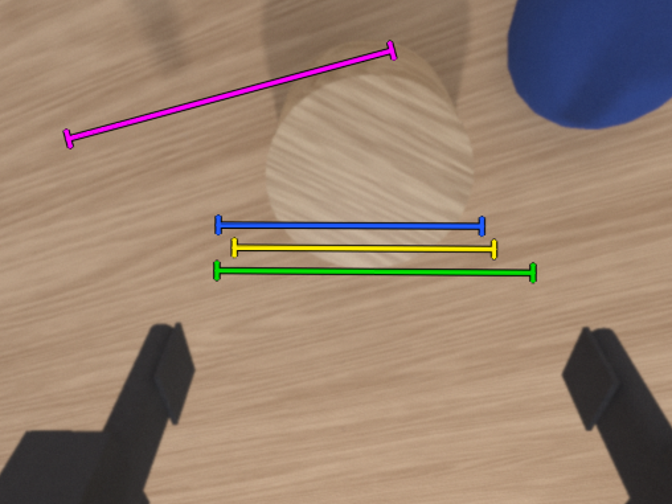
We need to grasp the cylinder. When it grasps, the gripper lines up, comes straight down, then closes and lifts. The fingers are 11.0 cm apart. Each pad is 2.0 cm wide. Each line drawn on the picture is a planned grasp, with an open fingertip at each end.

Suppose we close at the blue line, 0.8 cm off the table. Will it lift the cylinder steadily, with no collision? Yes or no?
No
